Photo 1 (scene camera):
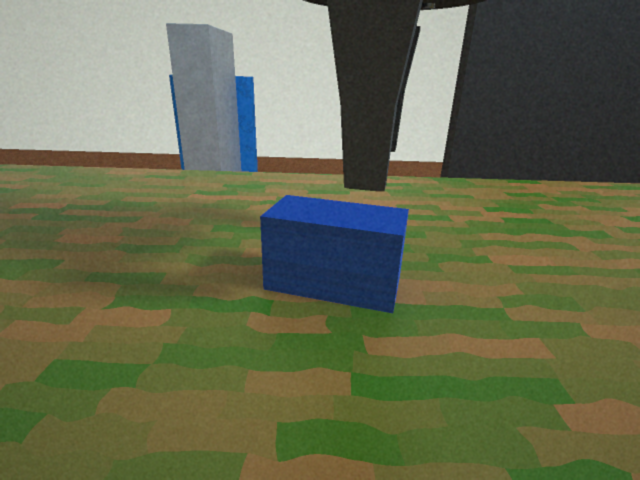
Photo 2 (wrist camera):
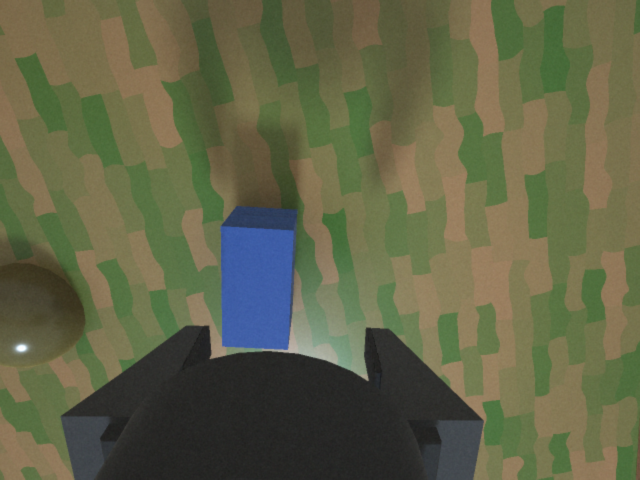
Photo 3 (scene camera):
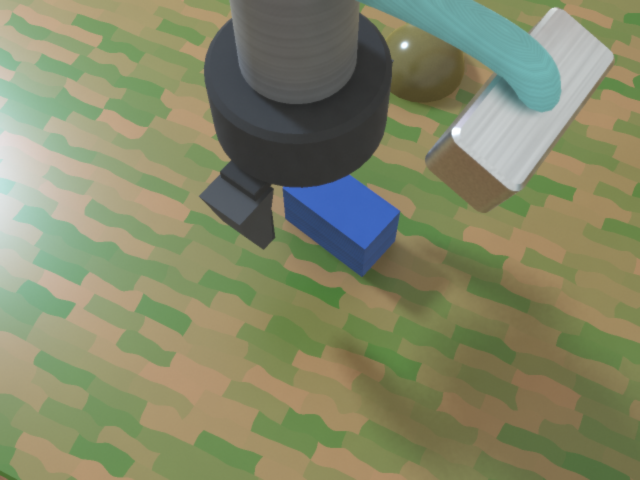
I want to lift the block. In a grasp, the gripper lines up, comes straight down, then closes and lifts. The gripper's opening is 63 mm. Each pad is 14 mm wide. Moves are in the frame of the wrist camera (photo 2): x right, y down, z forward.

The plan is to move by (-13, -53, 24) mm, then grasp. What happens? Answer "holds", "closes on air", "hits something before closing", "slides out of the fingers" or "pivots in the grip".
holds
